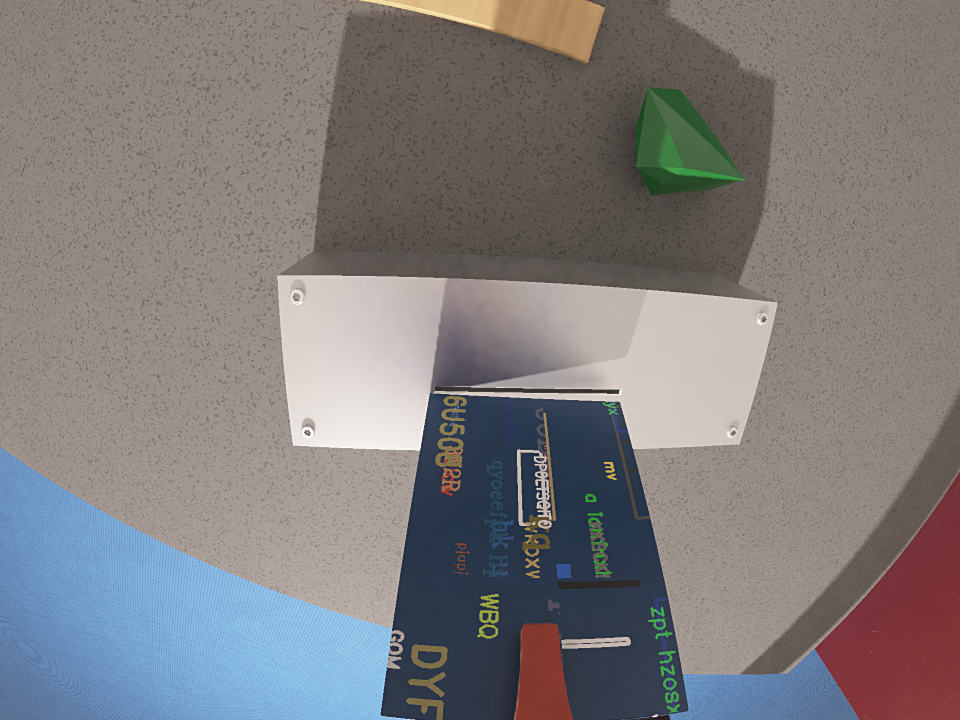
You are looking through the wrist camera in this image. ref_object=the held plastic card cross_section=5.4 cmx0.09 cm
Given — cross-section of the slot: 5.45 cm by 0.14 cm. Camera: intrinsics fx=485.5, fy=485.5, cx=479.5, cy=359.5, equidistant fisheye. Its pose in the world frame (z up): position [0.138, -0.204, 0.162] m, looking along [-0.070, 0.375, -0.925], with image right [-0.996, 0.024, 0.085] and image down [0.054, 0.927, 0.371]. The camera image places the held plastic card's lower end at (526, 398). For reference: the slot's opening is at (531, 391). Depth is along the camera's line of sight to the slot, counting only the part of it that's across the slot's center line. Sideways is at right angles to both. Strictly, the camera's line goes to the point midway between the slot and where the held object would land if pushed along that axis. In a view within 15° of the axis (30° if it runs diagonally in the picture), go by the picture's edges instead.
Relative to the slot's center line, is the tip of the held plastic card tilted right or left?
right
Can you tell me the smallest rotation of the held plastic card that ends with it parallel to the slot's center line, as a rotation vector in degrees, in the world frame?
[14, -7, 0]
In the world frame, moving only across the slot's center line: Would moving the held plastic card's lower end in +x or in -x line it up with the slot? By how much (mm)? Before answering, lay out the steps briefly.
Move right ≈ 2.1 mm, along [-0.94, -0.35, 0.00]
Move away from the camera ≈ 0.0 mm, along [-0.35, 0.94, 0.00]
x: 2.1 × -0.94 + 0.0 × -0.35 = -2.0 mm
Answer: -x, 2.0 mm
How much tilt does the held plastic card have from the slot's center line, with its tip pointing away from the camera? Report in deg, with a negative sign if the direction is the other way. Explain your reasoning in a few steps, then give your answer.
Tip at (526, 398)
50 mm back along its center line: (534, 554)
If it were straight, that would be at (570, 513)
The difference has a component of 32.4 px away from the camera
At about 3.51 px/mm, that's 32.4 / 3.51 = 9.2 mm
Its tail end leans asin(9.2 / 50) = 11° that way, so its tip points towards the camera
Answer: -11
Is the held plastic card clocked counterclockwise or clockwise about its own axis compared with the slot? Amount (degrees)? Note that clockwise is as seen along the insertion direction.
counterclockwise, 2°
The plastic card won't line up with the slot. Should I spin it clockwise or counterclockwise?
Spin it 2° clockwise.
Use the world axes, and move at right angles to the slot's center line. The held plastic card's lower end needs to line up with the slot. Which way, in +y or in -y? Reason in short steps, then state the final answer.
Move right ≈ 2.1 mm, along [-0.94, -0.35, 0.00]
Move away from the camera ≈ 0.0 mm, along [-0.35, 0.94, 0.00]
y: 2.1 × -0.35 + 0.0 × 0.94 = -0.7 mm
Answer: -y
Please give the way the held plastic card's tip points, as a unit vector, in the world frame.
[-0.12, -0.24, -0.96]
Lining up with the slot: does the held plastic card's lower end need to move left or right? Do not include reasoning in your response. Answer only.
right
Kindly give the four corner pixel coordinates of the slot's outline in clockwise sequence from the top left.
(438, 387), (617, 390), (616, 394), (438, 391)
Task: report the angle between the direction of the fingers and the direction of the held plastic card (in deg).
0°
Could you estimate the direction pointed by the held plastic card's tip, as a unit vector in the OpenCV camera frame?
[0.03, -0.59, 0.81]
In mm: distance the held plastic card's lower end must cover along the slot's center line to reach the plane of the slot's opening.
3.1 mm
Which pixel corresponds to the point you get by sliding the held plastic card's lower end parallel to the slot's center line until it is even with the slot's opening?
(524, 394)
